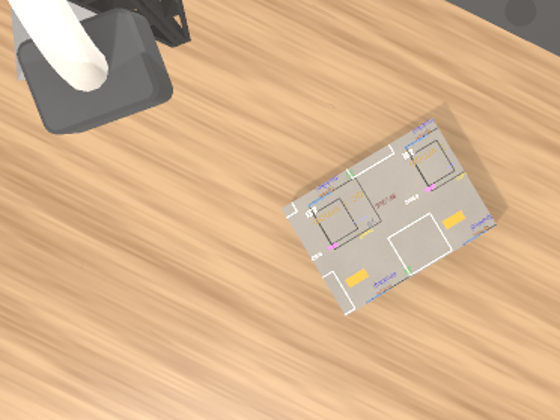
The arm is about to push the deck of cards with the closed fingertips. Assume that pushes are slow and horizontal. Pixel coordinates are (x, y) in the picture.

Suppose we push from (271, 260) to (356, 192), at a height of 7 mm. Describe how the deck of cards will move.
It slides, and turns clockwise by about 25° (seen from above).
